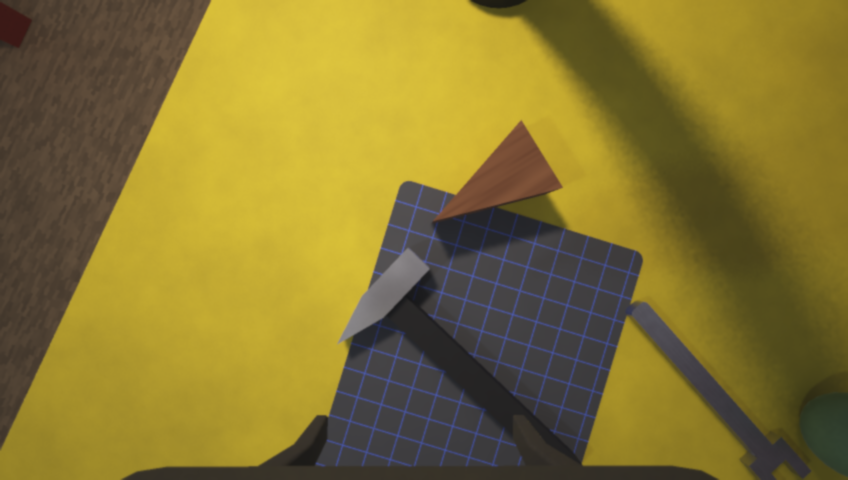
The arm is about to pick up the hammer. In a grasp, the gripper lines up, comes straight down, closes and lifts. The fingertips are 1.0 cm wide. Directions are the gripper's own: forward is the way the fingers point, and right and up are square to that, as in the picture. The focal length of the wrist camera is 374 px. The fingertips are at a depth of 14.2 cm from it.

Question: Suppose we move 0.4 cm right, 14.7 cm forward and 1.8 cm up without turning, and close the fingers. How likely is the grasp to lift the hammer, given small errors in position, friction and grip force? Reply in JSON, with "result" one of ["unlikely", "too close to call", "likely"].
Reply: {"result": "unlikely"}

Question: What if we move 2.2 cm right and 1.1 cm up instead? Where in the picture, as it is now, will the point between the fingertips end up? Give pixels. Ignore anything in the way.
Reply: (478, 399)

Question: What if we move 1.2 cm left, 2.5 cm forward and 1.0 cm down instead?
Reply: (392, 422)

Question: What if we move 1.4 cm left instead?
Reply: (382, 427)

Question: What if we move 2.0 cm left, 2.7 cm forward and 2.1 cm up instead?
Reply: (377, 352)

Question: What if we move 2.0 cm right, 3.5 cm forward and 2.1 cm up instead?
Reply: (463, 346)
